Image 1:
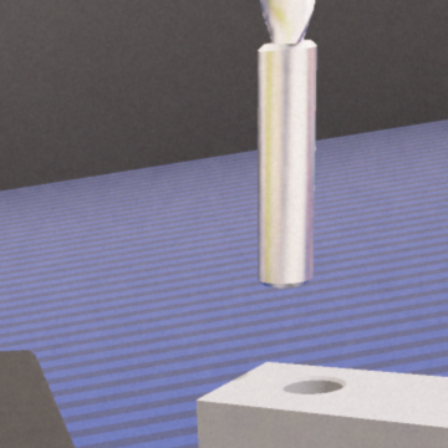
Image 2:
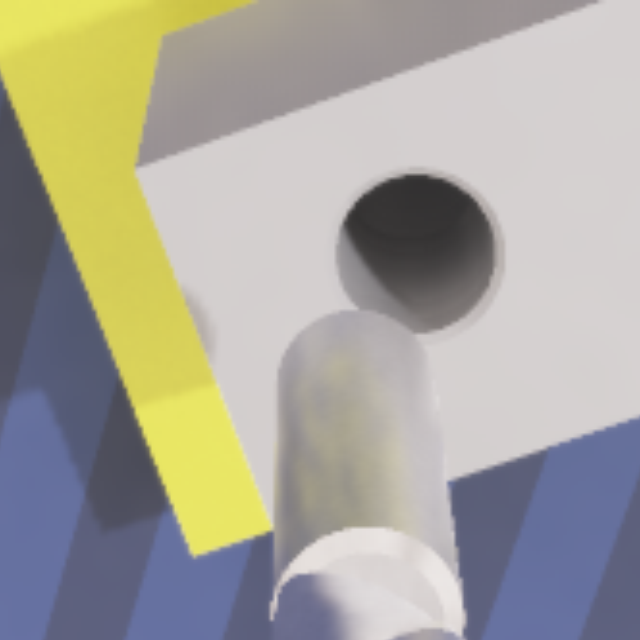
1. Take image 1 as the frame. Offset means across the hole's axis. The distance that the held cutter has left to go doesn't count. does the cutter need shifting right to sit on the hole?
yes
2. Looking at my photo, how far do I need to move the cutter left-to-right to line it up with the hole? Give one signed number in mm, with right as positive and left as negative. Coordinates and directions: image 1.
+4.7 mm
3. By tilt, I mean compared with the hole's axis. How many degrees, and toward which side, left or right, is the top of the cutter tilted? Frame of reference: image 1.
2 degrees, right
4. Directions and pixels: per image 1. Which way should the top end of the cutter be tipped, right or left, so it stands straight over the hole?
It should be tipped left.
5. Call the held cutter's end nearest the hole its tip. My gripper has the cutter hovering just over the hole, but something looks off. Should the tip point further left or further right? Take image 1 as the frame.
Further right.
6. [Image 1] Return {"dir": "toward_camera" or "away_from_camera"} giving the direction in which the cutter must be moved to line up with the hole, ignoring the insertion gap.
{"dir": "toward_camera"}
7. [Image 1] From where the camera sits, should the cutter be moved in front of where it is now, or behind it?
in front
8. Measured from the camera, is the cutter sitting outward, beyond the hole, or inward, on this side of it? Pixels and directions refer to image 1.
Outward
